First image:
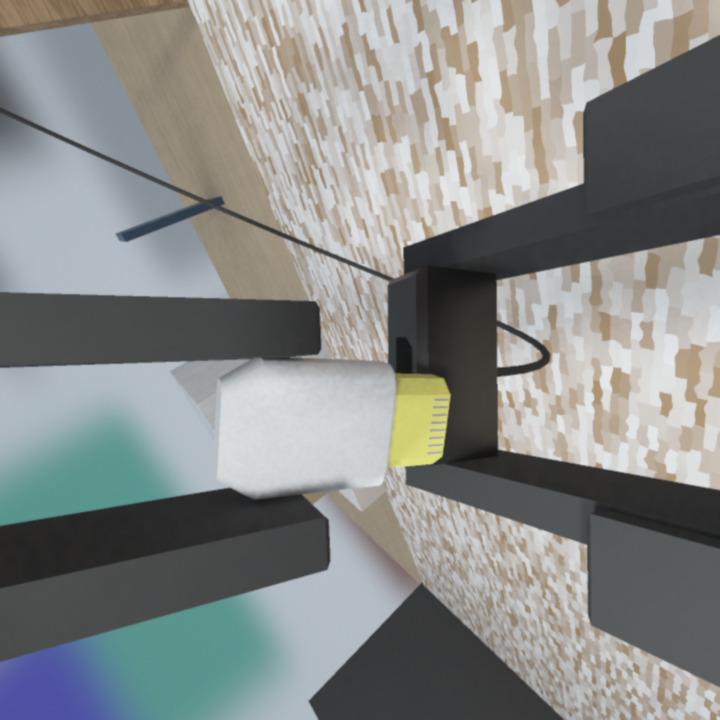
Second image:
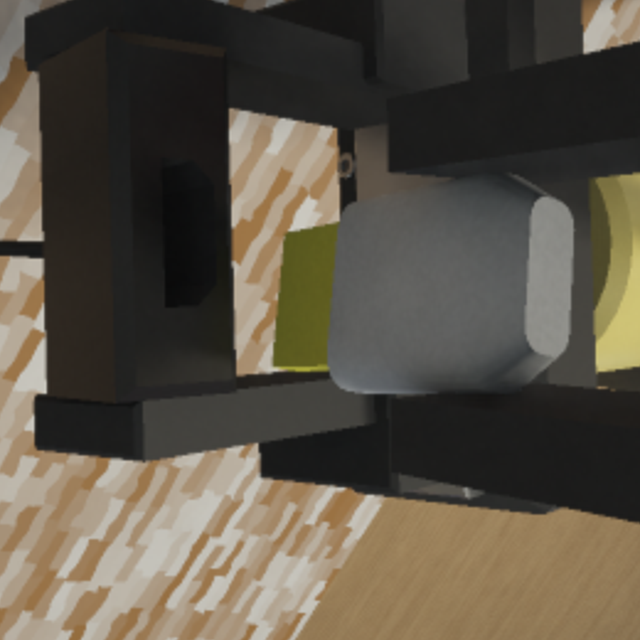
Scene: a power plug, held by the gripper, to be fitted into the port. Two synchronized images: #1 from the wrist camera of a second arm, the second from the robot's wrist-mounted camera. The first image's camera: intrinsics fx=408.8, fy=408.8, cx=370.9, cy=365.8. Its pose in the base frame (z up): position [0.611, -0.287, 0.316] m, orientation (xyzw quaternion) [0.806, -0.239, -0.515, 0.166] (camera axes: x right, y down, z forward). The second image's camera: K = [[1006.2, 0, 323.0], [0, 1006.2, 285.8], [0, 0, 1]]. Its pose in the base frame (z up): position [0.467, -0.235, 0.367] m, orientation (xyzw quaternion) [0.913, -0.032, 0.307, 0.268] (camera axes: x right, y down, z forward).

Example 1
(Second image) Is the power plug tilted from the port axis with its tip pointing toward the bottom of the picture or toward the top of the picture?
down
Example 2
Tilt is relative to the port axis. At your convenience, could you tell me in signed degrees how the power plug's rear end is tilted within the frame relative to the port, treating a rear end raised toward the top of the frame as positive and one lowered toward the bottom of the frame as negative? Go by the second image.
+2°
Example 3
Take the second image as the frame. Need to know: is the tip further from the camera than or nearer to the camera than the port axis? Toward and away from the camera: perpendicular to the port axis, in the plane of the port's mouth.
further
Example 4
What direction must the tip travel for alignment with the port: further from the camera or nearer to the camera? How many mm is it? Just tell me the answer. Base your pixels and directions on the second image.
14.6 mm nearer
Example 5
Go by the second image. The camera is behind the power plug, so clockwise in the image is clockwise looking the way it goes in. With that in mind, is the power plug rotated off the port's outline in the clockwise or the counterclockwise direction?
It's rotated off in the clockwise direction.
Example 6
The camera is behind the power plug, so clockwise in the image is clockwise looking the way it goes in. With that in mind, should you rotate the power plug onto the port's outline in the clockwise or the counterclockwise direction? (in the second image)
Rotate it in the counterclockwise direction.
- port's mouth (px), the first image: (404, 374)
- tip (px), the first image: (436, 420)
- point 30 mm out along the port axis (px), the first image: (279, 377)
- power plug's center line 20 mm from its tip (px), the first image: (346, 424)
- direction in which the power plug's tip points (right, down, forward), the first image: [0.90, 0.03, 0.44]
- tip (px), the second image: (298, 303)
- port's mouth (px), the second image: (189, 233)
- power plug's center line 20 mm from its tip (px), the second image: (399, 292)
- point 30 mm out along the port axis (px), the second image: (341, 208)
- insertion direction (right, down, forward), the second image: [-0.62, 0.04, 0.78]
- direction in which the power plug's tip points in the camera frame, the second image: [-0.62, 0.08, 0.78]
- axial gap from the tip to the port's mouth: 1.5 mm
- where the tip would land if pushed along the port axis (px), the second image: (291, 304)
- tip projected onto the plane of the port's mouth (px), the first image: (443, 420)
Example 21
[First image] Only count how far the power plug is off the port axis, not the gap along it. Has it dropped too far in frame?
Yes
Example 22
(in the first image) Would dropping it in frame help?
No
